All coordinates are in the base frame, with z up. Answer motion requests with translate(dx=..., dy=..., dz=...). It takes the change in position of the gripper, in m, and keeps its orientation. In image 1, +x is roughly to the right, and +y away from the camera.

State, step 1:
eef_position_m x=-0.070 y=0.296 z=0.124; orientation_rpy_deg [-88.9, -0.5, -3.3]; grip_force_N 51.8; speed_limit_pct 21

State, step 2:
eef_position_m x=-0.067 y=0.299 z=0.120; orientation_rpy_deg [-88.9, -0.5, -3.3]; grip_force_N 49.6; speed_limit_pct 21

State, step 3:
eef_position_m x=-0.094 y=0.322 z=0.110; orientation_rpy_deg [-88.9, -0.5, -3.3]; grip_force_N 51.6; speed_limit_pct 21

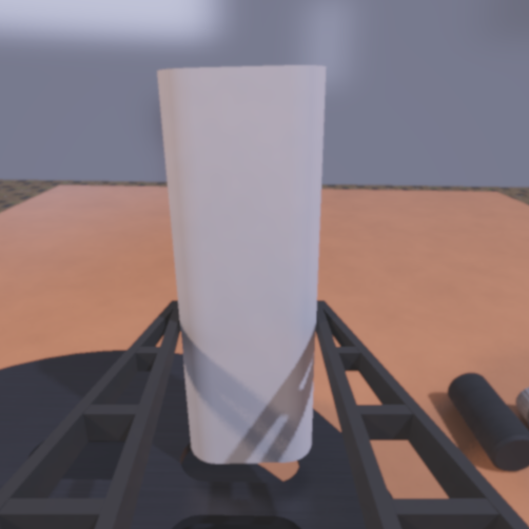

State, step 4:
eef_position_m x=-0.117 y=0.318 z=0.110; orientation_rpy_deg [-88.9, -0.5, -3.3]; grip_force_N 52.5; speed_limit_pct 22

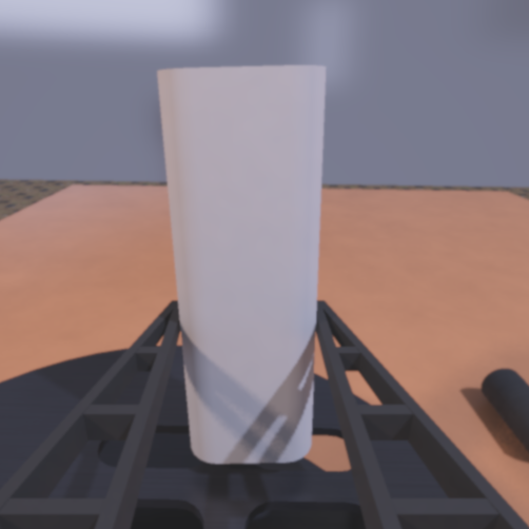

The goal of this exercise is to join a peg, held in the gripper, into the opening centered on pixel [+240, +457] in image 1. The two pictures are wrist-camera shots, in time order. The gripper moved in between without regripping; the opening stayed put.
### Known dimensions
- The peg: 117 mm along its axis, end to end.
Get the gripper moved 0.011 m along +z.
translate(dx=0.000, dy=0.000, dz=0.011)
